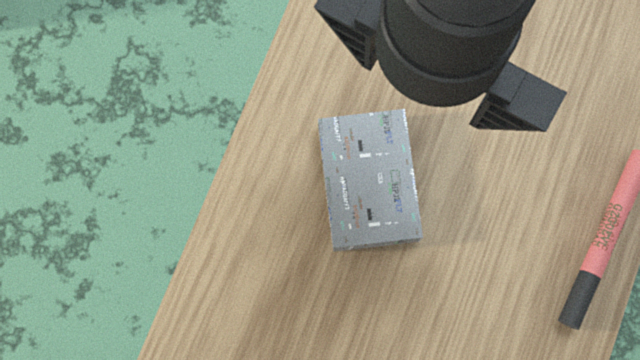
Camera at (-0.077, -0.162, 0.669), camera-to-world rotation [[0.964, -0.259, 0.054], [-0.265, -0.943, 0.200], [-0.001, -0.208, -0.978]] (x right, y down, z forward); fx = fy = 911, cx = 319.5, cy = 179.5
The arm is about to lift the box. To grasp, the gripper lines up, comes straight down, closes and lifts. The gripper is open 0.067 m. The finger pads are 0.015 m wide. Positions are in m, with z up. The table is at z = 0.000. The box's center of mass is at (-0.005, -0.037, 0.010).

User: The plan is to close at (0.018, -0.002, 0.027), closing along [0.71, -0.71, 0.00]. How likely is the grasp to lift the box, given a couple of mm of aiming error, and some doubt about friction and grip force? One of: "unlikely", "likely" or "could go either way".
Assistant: unlikely
